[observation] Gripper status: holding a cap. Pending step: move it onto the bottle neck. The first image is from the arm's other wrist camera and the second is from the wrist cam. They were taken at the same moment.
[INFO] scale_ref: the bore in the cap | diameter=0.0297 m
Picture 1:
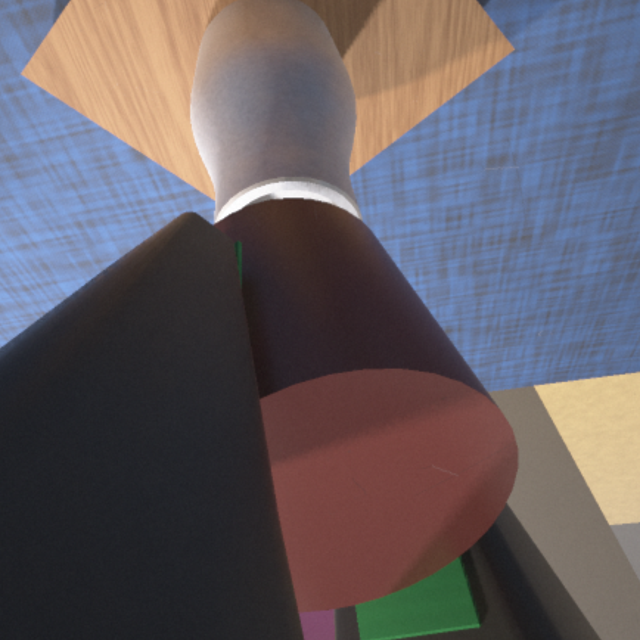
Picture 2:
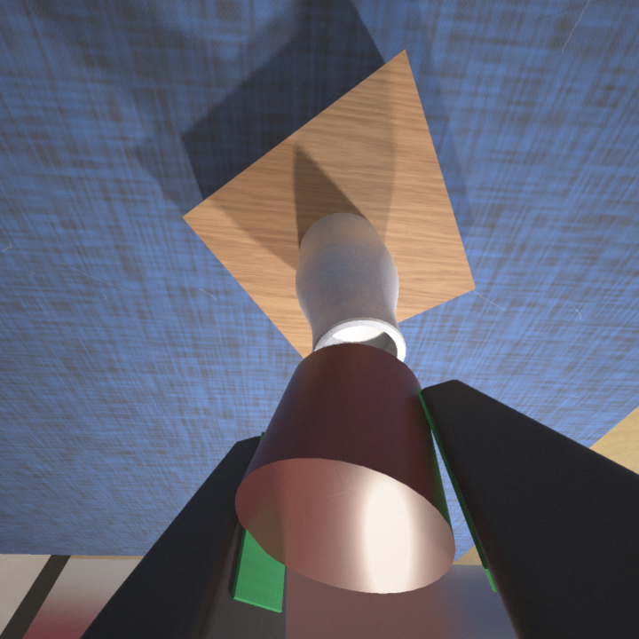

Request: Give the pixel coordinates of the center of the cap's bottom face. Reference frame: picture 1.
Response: x=282, y=293
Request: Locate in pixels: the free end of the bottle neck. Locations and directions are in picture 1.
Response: x=288, y=237
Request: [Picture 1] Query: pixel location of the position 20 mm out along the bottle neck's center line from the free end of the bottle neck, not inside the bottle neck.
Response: x=301, y=335
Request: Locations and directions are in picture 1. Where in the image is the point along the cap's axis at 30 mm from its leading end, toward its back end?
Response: x=343, y=501
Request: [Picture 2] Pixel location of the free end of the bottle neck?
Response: x=358, y=357
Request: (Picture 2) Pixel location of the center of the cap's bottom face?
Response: x=353, y=399
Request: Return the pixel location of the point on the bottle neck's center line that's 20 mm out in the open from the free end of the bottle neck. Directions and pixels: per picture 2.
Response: x=369, y=415
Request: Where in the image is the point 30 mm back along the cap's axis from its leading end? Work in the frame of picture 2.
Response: x=336, y=531
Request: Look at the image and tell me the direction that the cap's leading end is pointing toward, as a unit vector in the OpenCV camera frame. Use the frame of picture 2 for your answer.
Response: [0.20, -0.42, 0.89]
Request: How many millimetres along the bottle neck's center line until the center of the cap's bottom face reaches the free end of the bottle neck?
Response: 14 mm
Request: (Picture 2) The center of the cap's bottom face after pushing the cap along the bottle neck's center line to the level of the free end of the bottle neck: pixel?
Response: x=348, y=360
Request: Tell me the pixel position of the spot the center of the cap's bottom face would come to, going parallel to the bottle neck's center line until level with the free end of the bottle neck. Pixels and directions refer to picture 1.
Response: x=276, y=228
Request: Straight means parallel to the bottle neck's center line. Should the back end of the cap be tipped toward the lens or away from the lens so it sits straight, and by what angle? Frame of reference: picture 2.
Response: Away from the lens, 12°
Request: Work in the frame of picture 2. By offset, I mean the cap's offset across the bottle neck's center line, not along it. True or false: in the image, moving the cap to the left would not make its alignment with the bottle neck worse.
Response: False
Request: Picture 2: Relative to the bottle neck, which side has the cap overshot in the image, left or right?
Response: Left
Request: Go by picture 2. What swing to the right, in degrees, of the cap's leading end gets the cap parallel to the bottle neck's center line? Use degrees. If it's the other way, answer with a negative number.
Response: -10
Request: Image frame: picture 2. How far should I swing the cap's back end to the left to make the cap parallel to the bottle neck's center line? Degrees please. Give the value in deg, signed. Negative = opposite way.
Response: -10
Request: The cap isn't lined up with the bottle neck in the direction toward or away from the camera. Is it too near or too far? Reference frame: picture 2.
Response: Too far
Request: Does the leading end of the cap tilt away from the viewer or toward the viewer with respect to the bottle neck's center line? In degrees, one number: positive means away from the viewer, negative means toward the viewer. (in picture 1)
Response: 13
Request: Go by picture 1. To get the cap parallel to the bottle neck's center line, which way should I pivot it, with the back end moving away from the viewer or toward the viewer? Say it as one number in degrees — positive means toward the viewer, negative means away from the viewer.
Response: -13
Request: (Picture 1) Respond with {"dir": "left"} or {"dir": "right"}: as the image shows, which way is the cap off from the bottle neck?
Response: {"dir": "left"}
